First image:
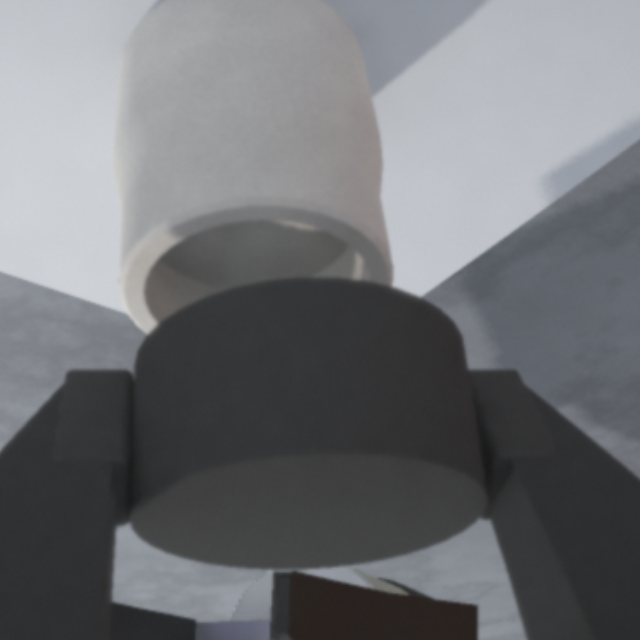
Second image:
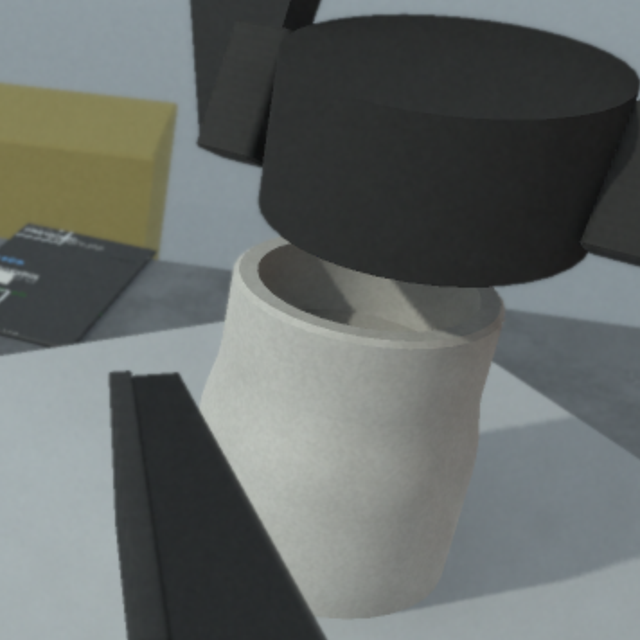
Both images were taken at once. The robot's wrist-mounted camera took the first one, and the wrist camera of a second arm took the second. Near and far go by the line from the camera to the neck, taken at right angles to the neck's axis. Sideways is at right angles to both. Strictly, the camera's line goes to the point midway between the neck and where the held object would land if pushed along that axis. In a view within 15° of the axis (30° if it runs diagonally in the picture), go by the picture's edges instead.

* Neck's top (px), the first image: (257, 293)
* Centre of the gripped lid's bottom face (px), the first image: (300, 369)
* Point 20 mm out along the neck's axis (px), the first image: (264, 409)
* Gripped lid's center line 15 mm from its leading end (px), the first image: (306, 465)
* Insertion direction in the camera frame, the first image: [0.00, -0.86, 0.51]
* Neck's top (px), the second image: (367, 281)
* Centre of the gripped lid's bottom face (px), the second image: (419, 215)
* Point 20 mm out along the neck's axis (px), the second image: (394, 160)
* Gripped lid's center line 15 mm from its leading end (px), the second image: (440, 118)
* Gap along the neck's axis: 13.0 mm
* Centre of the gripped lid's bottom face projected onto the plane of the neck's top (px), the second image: (400, 293)
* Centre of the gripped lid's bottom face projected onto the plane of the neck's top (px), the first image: (293, 296)
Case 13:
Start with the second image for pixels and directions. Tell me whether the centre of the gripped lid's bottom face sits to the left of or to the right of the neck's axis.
Right
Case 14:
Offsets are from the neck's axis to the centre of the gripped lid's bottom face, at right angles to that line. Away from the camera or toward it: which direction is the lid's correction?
Away from the camera.
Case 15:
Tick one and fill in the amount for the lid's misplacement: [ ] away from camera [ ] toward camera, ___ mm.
Toward camera, 2.2 mm
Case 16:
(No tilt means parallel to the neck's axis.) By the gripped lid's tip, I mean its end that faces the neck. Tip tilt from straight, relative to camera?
2.5° away from the camera.
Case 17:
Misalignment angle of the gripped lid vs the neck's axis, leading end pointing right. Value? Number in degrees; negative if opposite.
+1.3
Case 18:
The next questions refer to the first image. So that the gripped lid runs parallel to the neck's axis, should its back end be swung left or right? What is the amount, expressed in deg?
0.9° right
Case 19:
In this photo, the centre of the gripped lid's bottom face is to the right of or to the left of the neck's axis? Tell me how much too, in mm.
5.6 mm right
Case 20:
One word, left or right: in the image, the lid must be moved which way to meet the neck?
left
